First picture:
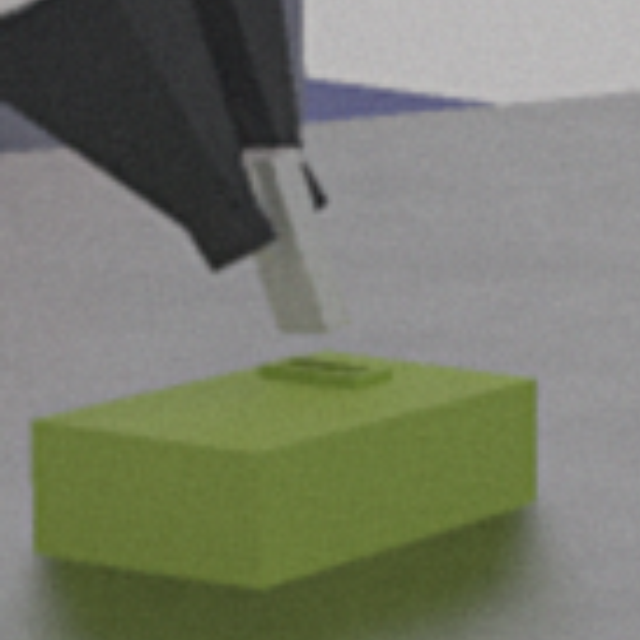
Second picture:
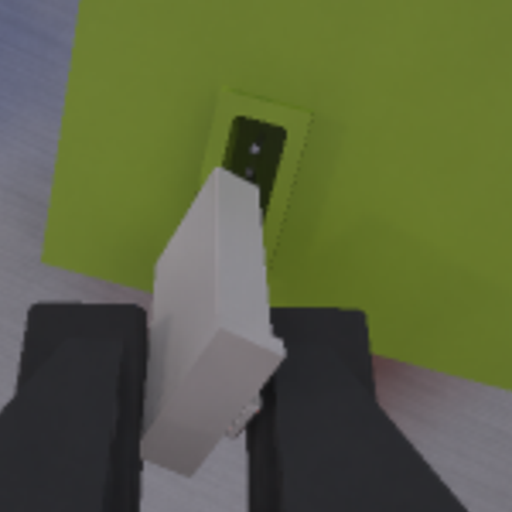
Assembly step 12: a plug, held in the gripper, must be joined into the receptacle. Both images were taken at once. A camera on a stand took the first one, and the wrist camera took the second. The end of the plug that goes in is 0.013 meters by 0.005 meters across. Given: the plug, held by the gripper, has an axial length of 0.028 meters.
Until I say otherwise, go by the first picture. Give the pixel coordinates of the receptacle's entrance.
(325, 366)

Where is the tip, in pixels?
(314, 325)

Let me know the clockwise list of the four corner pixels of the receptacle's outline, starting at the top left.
(276, 363), (299, 358), (374, 368), (352, 373)

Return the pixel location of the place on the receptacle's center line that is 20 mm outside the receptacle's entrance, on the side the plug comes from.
(323, 239)

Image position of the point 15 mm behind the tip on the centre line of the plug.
(284, 235)

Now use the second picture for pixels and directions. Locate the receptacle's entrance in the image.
(244, 187)

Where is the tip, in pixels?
(205, 227)

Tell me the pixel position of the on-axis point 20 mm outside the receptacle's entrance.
(219, 237)

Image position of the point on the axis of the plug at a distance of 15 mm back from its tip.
(204, 312)

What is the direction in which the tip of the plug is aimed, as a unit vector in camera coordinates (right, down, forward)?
[0.00, -0.65, 0.76]

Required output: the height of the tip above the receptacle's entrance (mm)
5.6

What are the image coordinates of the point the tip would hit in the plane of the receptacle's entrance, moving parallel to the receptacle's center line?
(213, 214)

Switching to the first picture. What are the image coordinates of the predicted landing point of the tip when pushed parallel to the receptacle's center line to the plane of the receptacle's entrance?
(315, 361)

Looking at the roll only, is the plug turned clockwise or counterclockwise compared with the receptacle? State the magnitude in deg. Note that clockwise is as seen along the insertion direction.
17° clockwise

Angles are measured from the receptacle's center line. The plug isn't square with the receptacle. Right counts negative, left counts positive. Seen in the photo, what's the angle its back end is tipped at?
17°

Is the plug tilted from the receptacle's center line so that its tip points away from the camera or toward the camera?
away

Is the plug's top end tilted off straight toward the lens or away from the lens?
Toward the lens, 2 degrees.

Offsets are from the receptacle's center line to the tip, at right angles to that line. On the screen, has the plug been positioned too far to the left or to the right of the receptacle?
It has been positioned too far to the left.

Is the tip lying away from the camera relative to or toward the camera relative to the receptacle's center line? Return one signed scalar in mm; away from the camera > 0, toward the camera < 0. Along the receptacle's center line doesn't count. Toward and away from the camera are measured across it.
4.2

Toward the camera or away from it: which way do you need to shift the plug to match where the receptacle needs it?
Toward

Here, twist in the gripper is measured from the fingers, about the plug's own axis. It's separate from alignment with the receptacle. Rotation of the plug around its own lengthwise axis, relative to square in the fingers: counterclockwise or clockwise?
clockwise

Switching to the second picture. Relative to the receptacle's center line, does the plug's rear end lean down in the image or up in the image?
down

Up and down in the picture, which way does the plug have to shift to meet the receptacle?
Up
